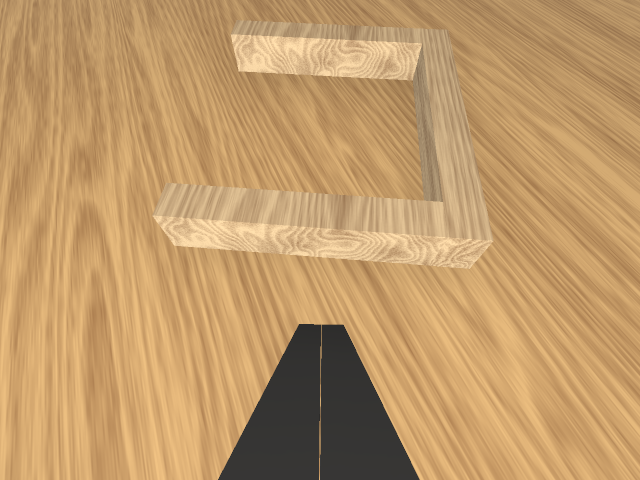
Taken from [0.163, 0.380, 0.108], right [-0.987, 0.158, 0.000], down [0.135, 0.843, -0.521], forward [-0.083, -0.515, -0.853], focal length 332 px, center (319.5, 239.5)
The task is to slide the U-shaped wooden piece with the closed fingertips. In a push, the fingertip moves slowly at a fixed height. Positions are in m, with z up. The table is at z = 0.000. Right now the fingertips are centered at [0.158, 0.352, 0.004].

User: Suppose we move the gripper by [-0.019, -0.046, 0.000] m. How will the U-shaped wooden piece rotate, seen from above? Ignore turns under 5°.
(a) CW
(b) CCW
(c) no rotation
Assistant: c

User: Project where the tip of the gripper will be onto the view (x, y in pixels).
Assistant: [349, 211]

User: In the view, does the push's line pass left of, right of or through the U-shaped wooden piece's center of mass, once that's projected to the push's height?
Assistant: Through it
